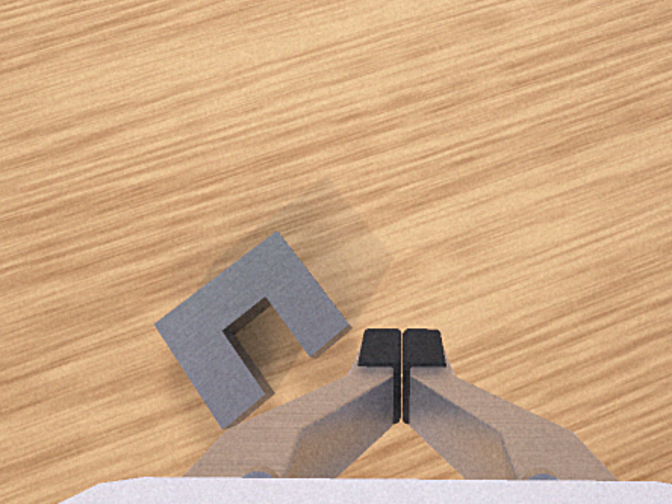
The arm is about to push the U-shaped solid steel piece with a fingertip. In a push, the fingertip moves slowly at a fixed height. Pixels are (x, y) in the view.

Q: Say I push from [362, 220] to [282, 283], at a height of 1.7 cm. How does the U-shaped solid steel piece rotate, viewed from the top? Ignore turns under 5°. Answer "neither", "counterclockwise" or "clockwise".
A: neither
